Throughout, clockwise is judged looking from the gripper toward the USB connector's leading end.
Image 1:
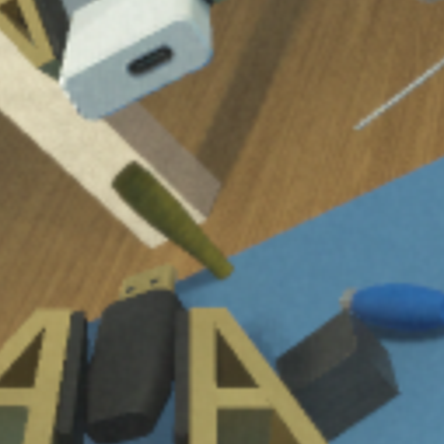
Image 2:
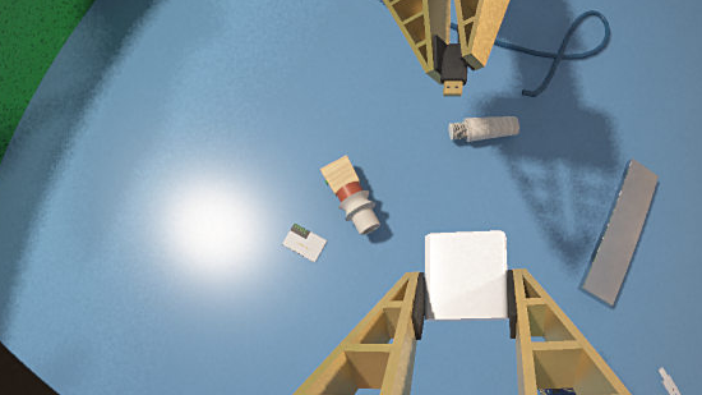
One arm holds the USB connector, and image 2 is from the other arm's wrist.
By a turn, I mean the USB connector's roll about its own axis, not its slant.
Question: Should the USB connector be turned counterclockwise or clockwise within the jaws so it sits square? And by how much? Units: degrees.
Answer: 27° clockwise
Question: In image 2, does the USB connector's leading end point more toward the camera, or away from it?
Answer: Toward
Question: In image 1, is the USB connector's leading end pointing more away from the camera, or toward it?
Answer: Away
